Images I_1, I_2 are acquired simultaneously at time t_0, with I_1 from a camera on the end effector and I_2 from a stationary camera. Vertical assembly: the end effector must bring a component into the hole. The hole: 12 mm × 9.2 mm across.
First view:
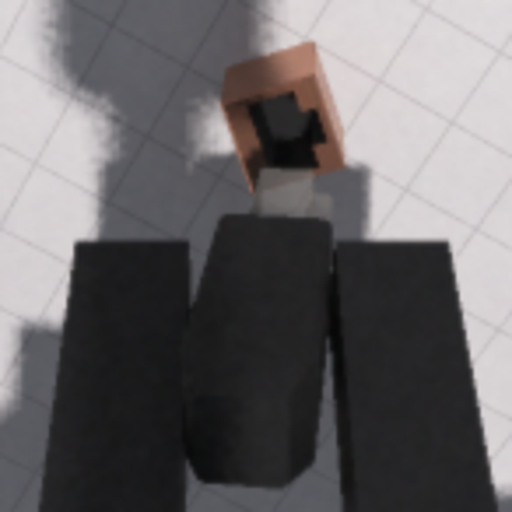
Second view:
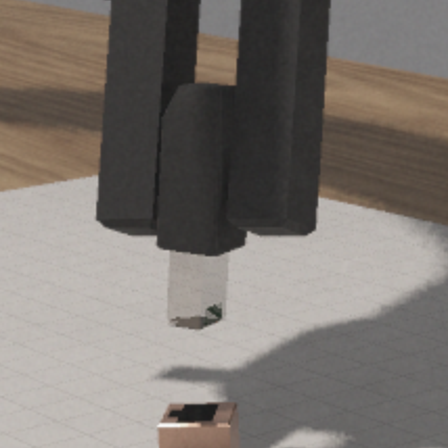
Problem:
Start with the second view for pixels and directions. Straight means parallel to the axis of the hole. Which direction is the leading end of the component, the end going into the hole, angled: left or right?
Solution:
left
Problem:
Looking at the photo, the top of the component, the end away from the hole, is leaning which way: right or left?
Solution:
right
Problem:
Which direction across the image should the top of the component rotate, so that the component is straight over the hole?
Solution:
Left
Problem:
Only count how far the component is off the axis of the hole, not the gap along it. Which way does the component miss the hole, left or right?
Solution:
right
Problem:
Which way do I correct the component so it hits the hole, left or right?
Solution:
left
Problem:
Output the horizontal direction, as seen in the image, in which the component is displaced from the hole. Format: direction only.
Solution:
right
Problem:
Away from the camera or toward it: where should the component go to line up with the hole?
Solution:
Toward it
